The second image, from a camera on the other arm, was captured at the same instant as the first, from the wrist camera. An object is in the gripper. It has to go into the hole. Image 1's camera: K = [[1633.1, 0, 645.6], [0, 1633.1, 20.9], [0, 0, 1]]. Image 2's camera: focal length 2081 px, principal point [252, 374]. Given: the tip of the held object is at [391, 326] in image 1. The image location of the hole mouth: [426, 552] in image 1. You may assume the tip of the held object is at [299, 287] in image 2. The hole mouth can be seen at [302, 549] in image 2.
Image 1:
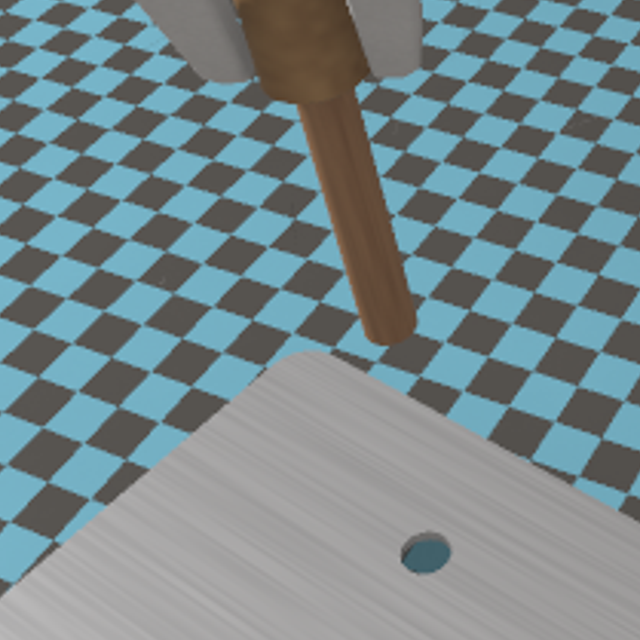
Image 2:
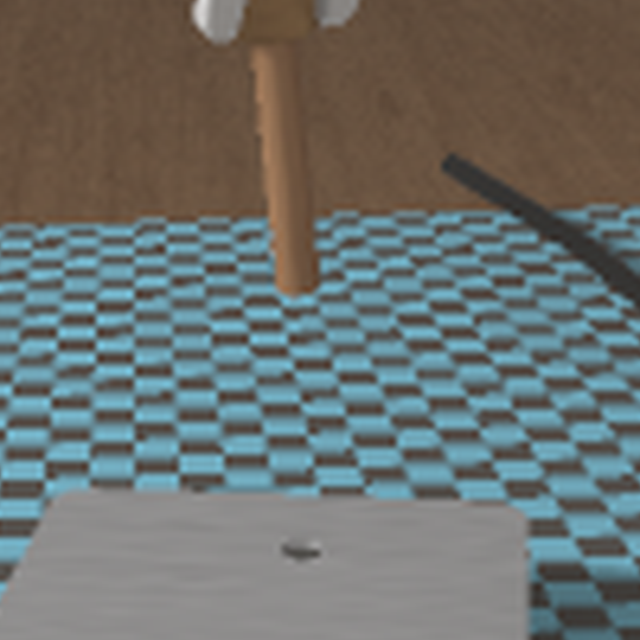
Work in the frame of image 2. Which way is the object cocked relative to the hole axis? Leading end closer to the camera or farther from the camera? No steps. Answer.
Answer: farther
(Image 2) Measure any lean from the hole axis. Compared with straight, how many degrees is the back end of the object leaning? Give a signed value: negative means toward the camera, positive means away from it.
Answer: -3°
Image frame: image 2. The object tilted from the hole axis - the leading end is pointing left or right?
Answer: right
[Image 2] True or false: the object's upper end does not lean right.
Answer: true
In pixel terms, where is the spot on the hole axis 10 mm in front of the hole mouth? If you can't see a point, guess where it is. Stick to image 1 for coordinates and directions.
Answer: [418, 502]
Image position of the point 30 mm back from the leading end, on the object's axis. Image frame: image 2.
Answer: [279, 85]
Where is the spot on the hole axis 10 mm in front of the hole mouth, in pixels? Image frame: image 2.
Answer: [301, 488]
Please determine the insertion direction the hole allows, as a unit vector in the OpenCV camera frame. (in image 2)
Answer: [0.02, 0.93, 0.36]
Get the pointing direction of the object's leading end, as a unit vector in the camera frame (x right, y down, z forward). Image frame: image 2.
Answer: [0.10, 0.91, 0.40]
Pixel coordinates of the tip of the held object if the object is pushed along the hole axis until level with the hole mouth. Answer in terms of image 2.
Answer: [301, 549]
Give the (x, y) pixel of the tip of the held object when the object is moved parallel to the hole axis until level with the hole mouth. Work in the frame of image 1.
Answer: [425, 552]
